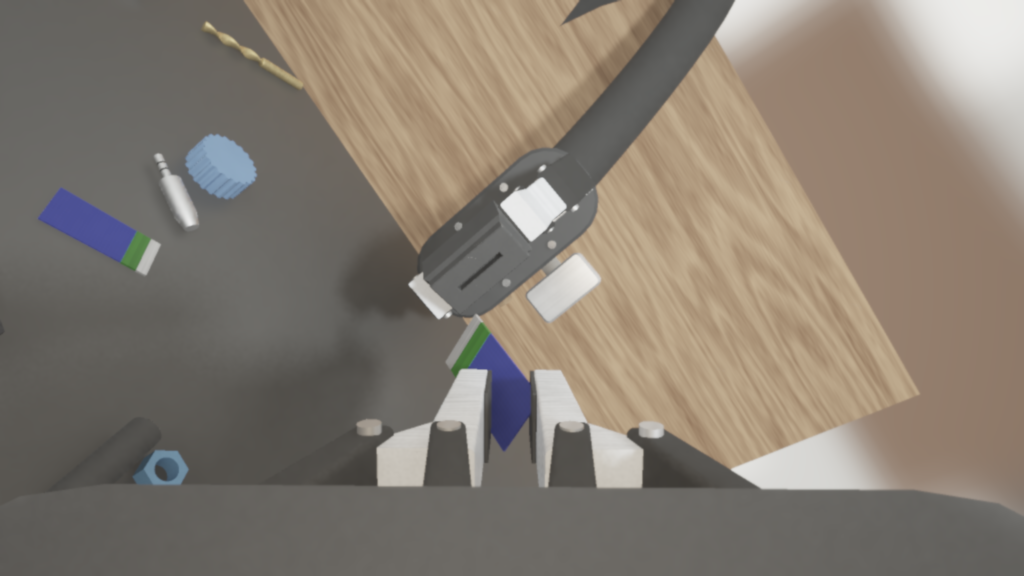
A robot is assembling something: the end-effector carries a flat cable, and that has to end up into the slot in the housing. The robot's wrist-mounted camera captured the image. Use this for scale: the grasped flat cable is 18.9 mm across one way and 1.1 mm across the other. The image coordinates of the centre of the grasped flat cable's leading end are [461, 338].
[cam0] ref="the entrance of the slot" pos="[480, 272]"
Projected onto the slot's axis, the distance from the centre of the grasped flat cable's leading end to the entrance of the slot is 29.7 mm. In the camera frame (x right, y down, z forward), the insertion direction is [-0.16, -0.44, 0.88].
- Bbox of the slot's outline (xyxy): [457, 252, 502, 291]
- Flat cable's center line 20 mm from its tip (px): [490, 379]
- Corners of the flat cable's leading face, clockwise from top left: [475, 314], [477, 314], [448, 362], [445, 362]
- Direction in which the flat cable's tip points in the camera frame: [-0.48, -0.53, 0.70]
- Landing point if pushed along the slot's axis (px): [454, 295]
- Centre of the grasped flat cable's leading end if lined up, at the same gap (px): [490, 312]
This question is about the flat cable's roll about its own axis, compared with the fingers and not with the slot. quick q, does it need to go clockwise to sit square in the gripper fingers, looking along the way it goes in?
no
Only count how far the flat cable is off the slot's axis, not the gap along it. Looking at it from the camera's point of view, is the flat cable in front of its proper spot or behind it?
behind
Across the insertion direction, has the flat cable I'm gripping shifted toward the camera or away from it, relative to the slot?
It has shifted away from the camera.
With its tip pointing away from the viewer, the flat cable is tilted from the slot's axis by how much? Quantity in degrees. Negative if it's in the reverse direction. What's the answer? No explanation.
-13
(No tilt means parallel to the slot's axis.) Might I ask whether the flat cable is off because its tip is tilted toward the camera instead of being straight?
Yes
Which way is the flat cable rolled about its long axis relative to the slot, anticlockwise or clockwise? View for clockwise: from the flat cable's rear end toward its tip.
Anticlockwise
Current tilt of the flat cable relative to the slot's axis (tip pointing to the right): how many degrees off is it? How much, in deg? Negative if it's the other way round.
-18
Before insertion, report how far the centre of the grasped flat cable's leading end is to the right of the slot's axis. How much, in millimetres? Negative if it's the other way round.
-11
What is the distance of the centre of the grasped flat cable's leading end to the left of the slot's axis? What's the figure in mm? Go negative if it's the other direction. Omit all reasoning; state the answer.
11
